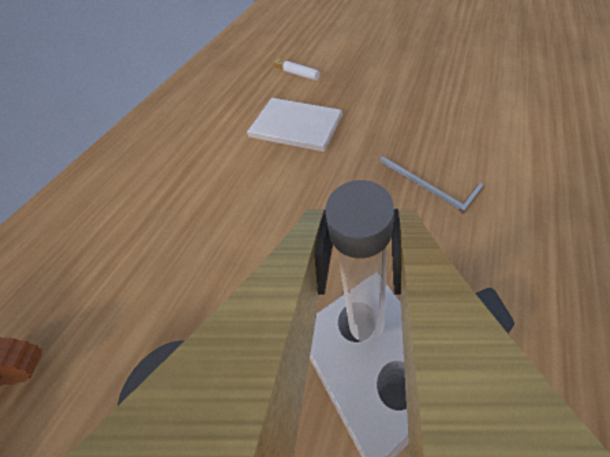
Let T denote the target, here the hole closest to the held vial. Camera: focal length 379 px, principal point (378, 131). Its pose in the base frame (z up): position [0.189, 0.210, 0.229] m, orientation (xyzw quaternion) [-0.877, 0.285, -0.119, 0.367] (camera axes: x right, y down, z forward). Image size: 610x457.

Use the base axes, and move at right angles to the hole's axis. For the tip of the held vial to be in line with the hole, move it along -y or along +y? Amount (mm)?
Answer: +y, 5.6 mm
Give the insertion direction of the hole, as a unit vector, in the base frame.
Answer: [0.00, 0.00, -1.00]
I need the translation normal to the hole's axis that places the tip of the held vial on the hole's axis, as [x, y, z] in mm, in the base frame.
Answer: [-1.9, 5.6, 0.0]
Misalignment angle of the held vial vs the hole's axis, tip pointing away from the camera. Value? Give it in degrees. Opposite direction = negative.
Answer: 0
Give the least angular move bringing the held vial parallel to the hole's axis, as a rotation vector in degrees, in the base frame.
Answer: [0, 0, 0]
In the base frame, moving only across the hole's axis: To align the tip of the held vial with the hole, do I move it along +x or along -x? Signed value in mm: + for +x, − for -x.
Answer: -1.9
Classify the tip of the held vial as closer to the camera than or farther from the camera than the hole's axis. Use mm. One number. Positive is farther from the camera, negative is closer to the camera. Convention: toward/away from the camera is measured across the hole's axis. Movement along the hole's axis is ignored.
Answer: -4.0
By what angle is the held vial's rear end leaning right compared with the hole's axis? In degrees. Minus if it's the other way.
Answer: 0
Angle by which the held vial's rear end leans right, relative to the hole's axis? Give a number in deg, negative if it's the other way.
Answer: 0
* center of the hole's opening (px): (356, 321)
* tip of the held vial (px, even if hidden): (366, 323)
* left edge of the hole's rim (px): (337, 323)
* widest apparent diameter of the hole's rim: 41 px
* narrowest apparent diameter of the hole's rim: 38 px
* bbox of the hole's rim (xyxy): [337, 301, 375, 342]
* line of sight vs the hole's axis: 19°
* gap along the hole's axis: 7.9 mm
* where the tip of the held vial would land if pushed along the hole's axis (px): (367, 329)
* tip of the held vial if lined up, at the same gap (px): (356, 314)
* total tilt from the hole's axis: 0°
